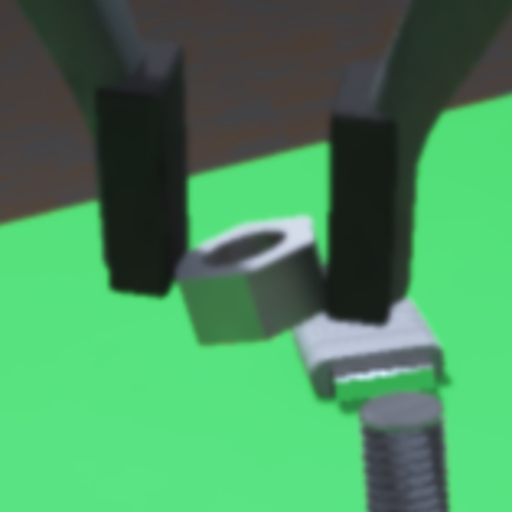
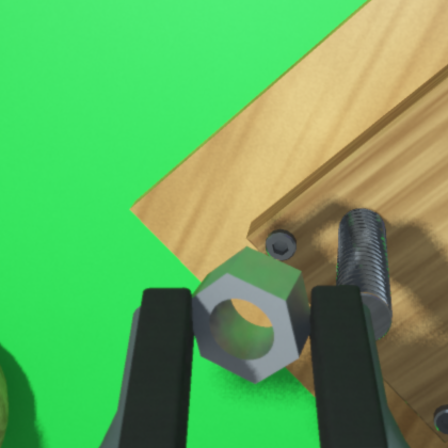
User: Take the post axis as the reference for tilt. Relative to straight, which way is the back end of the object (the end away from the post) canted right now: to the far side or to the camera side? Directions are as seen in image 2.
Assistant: Far side
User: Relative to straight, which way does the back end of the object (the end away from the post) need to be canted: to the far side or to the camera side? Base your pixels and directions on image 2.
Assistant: Camera side
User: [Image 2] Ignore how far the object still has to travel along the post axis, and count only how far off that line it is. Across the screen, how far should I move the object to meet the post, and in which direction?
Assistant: 16.9 mm to the right
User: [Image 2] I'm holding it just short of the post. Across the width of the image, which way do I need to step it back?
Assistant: To the right.
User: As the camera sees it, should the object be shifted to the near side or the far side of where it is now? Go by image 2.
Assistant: the far side
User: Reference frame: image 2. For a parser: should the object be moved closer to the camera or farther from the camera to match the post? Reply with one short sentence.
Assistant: It should be moved farther from the camera.
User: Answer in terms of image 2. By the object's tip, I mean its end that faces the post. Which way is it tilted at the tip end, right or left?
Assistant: right
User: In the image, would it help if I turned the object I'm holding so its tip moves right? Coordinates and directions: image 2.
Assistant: No
